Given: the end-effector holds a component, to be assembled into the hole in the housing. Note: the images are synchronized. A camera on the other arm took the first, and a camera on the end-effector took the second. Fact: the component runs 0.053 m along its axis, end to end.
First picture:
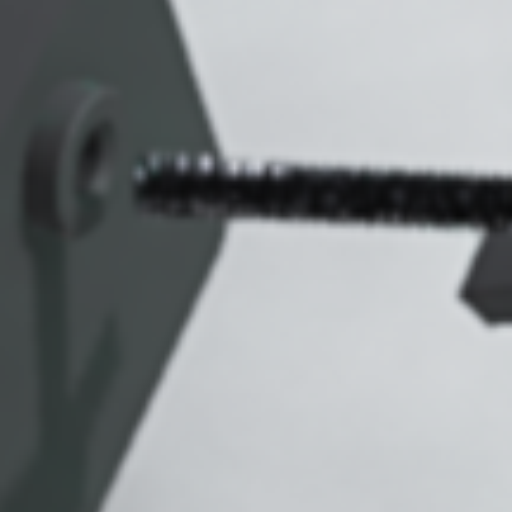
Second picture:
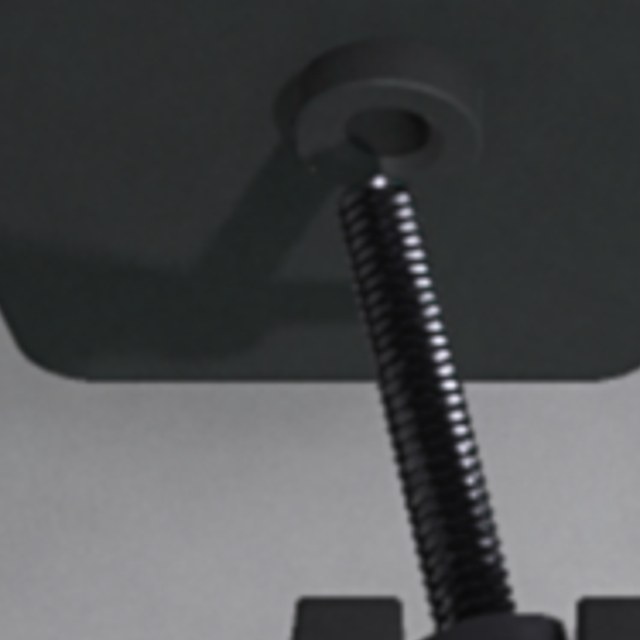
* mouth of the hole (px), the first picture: [95, 164]
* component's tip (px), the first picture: [141, 185]
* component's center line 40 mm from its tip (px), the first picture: [477, 202]
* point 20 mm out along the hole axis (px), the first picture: [252, 204]
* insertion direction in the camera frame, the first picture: [-0.95, -0.25, 0.16]
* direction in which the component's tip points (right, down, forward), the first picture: [-1.00, -0.05, 0.07]
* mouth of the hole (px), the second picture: [387, 142]
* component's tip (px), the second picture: [375, 200]
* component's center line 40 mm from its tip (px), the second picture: [465, 578]
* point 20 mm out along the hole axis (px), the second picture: [384, 326]
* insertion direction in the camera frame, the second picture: [0.00, -0.95, 0.31]
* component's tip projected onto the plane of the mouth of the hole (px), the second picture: [376, 143]
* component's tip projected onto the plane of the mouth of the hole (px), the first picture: [92, 172]
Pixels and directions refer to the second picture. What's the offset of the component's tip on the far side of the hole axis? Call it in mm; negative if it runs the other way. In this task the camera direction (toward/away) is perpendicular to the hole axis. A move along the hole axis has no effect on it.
0.1
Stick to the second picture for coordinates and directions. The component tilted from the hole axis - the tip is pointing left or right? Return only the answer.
left
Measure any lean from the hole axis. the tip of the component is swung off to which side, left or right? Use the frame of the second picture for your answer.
left
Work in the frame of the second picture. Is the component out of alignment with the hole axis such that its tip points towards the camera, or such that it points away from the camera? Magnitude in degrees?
away, 1°
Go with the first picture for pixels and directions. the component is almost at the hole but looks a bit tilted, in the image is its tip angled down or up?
its tip is angled down.
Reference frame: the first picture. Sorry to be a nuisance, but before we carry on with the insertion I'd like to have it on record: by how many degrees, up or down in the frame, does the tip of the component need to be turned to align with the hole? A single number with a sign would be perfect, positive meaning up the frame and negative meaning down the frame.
+11°
